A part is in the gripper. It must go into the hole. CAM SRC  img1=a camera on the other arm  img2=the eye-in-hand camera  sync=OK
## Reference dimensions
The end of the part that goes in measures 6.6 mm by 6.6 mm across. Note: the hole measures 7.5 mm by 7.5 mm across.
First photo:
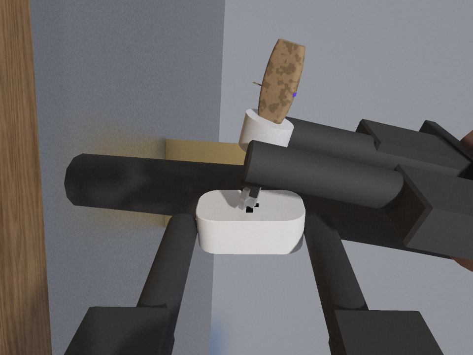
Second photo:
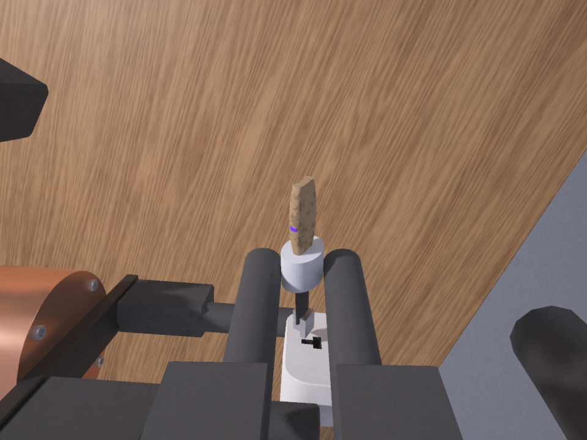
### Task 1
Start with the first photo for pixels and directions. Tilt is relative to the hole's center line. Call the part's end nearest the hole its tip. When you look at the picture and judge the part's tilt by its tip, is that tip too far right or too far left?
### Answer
The tip is too far left.
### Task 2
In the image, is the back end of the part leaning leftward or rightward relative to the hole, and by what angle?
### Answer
Rightward, 14°
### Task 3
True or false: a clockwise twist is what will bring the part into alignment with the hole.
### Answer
False
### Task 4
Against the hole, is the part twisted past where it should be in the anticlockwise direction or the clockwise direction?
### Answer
clockwise
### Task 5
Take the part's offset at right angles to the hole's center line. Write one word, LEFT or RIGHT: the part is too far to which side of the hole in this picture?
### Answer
LEFT
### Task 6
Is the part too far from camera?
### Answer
No
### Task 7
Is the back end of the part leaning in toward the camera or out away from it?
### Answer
toward
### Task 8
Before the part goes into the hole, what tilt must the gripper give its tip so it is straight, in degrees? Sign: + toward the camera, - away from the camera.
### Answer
+6°
